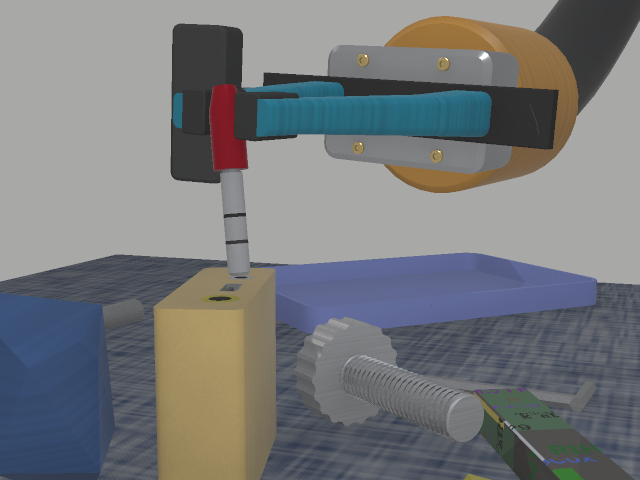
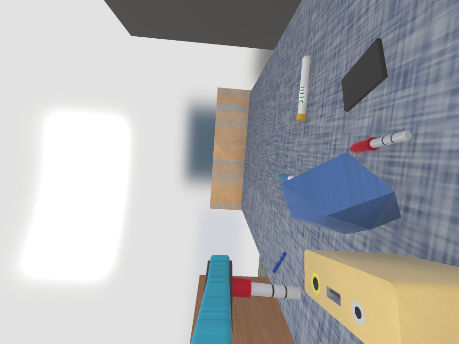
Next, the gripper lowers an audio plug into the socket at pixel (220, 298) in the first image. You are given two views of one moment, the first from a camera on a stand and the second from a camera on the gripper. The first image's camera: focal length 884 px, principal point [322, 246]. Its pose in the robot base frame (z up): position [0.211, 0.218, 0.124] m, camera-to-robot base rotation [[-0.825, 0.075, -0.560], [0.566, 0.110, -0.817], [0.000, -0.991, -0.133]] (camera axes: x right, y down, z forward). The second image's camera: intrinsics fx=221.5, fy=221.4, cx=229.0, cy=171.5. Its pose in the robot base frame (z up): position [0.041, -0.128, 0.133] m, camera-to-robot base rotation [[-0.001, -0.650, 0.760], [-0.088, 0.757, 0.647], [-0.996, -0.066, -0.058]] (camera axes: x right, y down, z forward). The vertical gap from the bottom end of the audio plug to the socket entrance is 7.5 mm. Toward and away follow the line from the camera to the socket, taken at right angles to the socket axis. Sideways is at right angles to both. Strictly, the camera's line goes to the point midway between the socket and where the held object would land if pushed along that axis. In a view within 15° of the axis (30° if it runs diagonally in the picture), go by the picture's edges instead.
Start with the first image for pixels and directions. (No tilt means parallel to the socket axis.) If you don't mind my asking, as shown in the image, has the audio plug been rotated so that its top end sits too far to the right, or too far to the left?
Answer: Its top end sits 4° too far to the left.
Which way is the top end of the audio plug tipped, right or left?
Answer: It's tipped left.
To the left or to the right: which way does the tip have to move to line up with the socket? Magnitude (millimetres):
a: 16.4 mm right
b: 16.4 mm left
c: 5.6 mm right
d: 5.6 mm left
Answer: d
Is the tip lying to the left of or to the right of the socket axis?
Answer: Right
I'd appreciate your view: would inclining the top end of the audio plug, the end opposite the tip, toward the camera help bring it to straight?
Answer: Yes
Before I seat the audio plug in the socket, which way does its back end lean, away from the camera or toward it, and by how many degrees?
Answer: Away from the camera, by 7 degrees.
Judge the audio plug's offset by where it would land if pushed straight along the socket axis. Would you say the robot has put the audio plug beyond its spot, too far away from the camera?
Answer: No
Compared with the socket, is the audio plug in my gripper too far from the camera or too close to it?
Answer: It's too close to the camera.
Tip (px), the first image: [239, 275]
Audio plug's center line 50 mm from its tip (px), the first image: [225, 98]
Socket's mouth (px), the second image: [315, 283]
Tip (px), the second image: [299, 293]
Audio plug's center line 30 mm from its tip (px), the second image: [248, 288]
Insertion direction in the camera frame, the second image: [1.00, 0.07, 0.06]
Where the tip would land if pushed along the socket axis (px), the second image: [312, 293]
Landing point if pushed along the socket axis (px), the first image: [239, 301]
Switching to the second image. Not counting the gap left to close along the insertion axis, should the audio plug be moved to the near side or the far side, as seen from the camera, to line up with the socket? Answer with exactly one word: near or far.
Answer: near
